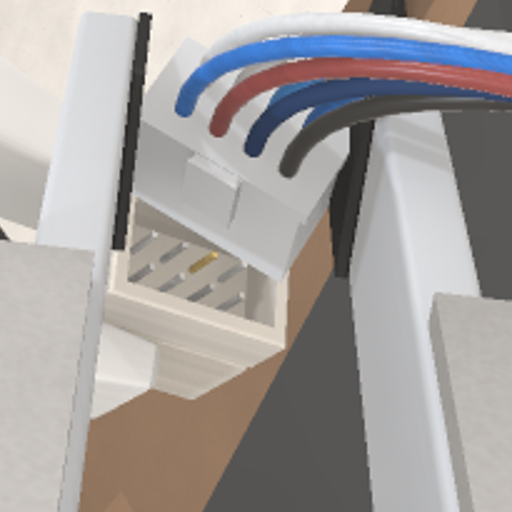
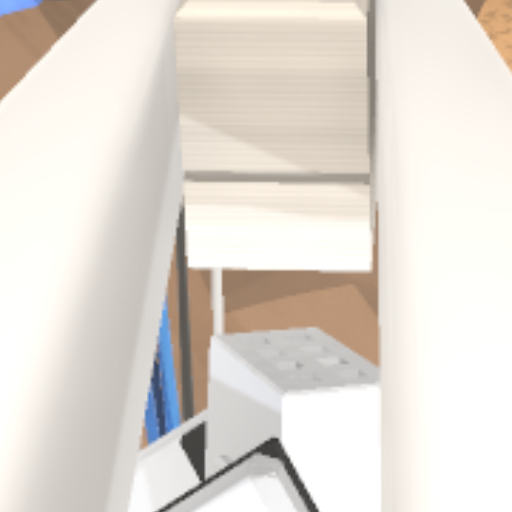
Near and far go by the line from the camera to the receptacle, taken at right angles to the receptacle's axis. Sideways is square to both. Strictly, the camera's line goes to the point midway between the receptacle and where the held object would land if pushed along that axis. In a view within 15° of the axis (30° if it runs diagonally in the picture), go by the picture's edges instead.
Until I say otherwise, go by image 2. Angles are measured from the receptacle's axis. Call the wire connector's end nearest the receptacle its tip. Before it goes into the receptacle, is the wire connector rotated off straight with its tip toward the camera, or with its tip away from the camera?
It's rotated with its tip away from the camera.

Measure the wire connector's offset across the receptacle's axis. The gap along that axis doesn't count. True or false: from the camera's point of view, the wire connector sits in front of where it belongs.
True

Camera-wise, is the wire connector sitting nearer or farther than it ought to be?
nearer

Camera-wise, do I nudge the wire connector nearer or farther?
farther

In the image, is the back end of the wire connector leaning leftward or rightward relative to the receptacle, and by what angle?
Leftward, 4°

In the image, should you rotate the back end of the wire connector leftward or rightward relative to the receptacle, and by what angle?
Rightward, 4°
